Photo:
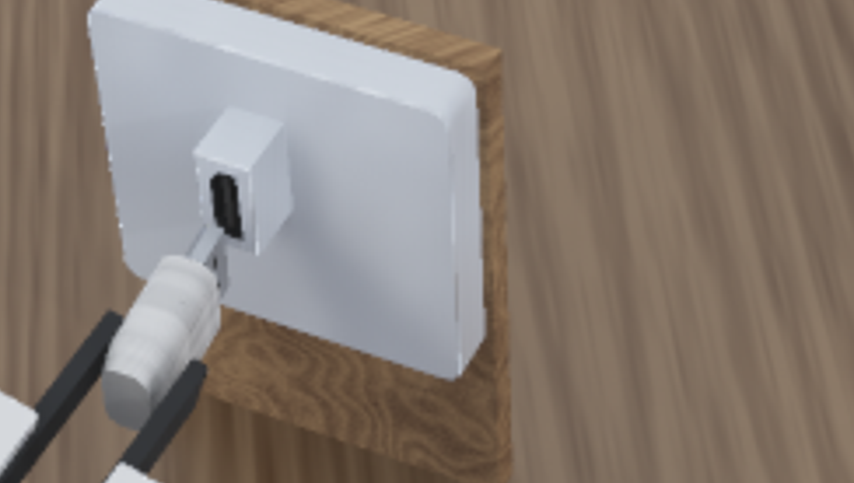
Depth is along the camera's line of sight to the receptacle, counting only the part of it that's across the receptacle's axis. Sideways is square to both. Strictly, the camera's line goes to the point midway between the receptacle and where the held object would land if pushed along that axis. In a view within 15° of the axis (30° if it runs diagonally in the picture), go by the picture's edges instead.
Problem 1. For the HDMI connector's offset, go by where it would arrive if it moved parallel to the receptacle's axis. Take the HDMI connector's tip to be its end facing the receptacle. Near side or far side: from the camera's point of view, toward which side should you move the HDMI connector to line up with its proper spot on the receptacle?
Near side
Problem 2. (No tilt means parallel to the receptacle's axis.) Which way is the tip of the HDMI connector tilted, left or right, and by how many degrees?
Left, 4.5 degrees
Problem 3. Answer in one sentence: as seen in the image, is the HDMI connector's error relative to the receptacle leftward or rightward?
Its error is rightward.
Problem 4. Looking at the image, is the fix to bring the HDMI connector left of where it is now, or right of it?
The fix is to bring it left.
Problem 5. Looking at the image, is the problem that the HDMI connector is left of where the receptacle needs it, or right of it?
It's right of it.
